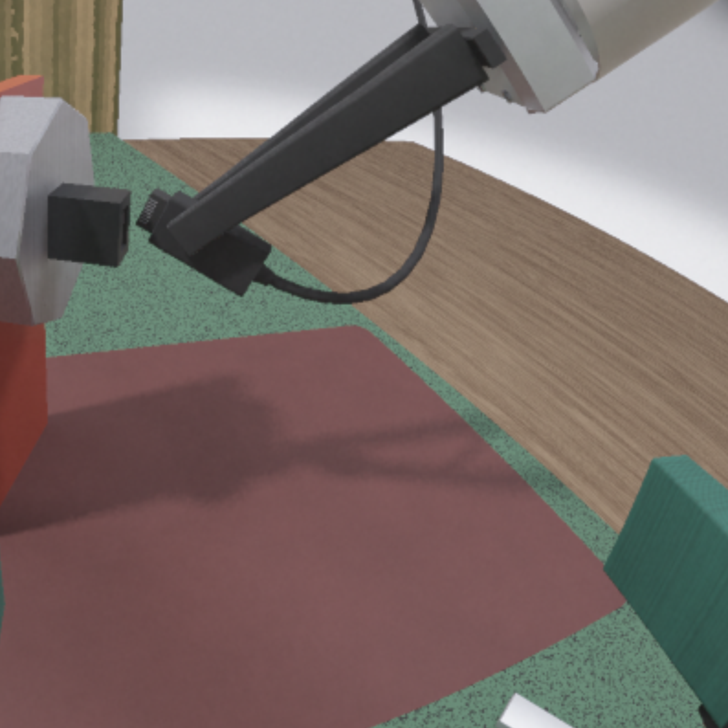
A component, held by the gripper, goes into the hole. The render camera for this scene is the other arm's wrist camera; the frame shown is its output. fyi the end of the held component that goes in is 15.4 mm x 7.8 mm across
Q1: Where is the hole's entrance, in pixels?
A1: (124, 228)
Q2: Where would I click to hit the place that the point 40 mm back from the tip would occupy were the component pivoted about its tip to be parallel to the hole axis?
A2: (250, 219)
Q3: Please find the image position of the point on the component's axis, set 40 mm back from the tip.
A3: (237, 259)
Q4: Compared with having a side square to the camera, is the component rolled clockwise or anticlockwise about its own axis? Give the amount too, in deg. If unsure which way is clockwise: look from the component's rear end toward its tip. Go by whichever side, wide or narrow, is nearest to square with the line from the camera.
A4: anticlockwise, 20°
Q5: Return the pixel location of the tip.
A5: (145, 206)
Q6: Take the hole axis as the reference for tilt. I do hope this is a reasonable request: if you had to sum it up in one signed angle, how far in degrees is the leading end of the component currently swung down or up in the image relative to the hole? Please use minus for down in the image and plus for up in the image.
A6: +23°
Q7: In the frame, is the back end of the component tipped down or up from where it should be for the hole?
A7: down
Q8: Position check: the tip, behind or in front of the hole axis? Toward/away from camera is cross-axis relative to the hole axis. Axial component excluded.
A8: behind
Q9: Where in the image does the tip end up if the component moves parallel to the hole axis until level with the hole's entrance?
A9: (135, 204)
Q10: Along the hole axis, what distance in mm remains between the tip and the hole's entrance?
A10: 4.3 mm
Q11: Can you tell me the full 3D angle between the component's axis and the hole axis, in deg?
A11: 23°
